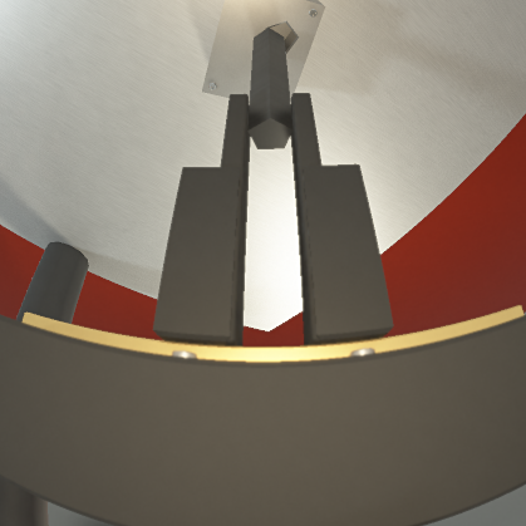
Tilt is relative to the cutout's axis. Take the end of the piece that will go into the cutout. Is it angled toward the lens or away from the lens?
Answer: Toward the lens
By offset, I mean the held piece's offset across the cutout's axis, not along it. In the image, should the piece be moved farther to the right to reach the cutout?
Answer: Yes
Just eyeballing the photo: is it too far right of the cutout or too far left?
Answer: It's too far left.
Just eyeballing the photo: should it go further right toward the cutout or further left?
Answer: It should go further right.
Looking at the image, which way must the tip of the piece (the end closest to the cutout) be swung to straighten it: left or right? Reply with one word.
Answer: left
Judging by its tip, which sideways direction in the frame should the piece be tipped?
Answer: Left
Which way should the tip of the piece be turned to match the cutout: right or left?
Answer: Left
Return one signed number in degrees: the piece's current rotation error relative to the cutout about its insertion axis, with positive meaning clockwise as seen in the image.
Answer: -18
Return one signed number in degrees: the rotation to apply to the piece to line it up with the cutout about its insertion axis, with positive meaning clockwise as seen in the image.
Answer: 18
